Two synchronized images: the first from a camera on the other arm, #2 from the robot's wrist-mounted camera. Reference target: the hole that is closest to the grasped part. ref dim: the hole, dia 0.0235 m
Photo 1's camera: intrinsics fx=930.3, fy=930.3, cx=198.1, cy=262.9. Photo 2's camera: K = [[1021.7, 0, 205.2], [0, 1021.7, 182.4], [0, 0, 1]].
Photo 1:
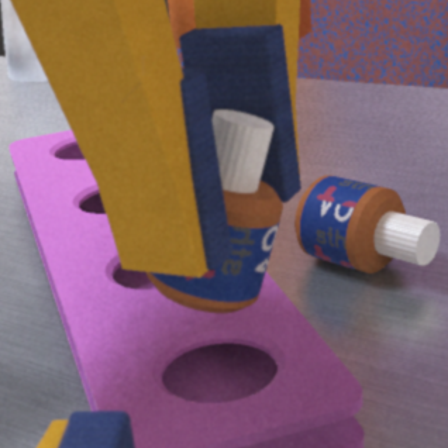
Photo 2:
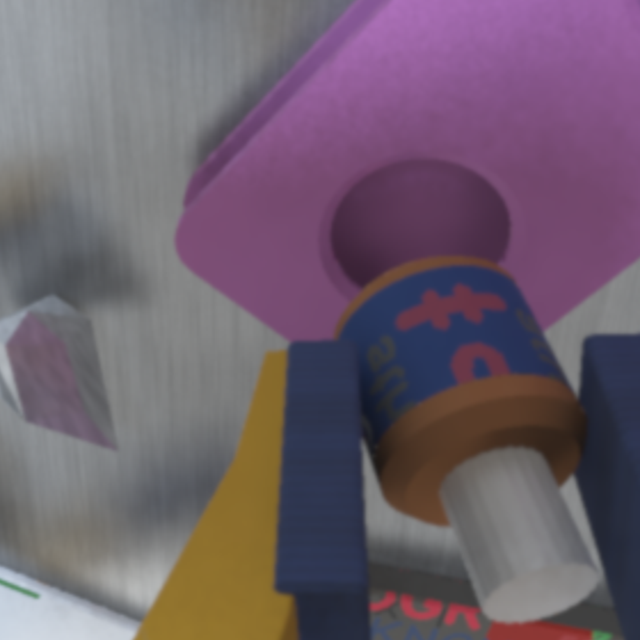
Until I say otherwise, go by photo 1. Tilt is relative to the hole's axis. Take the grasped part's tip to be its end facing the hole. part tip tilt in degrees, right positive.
-19
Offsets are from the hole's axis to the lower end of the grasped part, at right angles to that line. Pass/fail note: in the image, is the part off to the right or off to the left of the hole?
Off to the left
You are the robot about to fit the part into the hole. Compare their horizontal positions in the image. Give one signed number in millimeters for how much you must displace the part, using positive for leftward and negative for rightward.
-1.9 mm
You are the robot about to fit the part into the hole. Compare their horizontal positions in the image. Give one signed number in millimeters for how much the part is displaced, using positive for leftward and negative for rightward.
+1.9 mm
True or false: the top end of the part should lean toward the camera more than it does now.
True
